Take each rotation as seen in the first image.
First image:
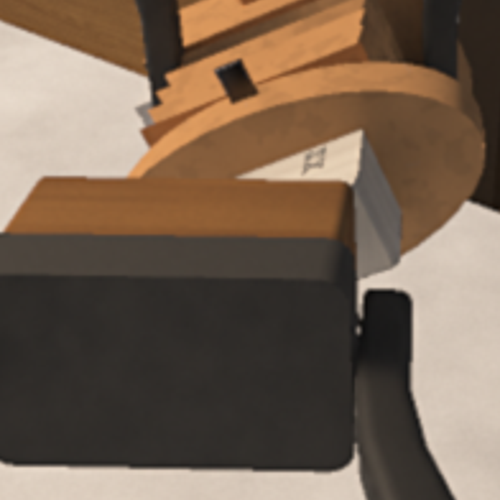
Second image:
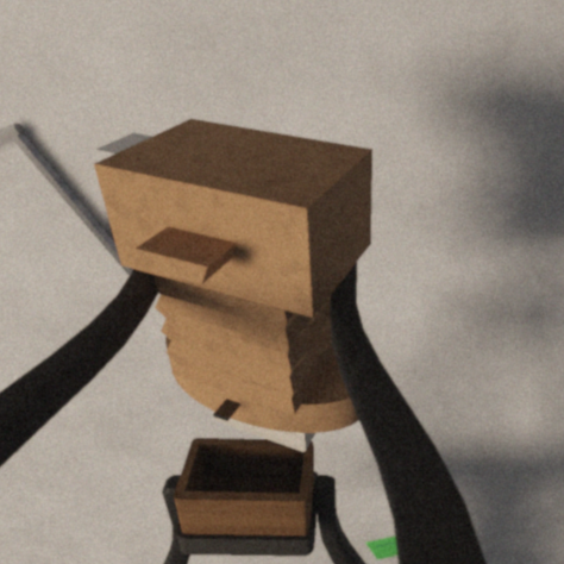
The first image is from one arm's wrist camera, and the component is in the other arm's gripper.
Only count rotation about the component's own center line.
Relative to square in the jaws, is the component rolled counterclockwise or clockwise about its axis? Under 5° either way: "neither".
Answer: Counterclockwise
